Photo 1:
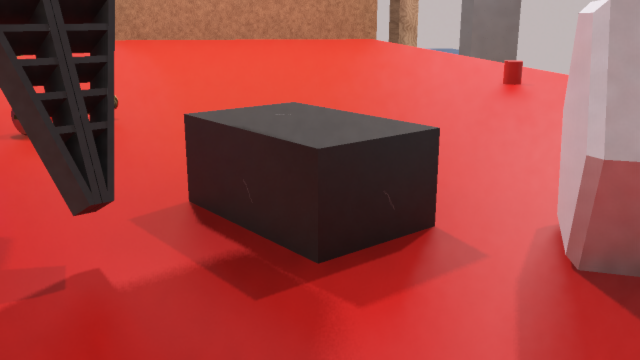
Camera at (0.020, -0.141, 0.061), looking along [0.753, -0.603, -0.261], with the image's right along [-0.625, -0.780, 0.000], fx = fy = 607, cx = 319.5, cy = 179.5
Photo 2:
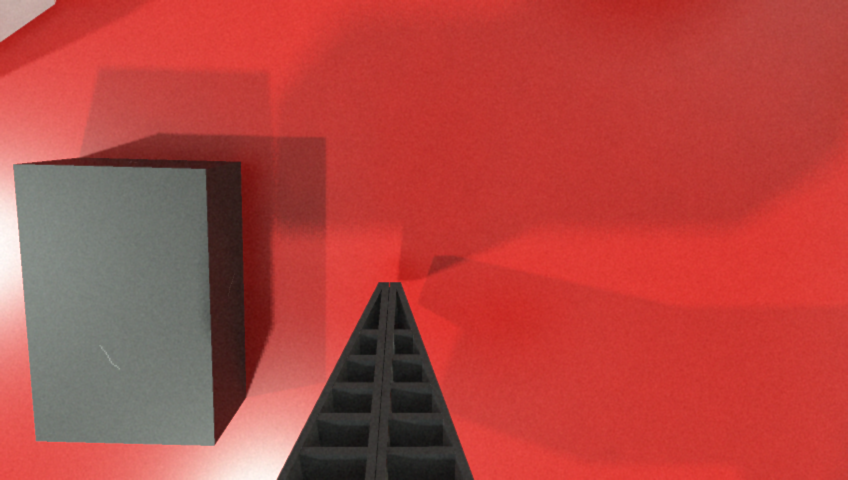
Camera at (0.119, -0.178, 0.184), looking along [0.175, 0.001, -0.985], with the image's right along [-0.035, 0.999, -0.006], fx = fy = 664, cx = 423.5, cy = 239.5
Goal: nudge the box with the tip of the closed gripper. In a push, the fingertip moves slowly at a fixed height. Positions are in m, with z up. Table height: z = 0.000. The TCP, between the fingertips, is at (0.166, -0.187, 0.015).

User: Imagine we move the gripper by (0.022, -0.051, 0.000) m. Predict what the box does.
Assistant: It slides, and turns clockwise by about 20° (seen from above).
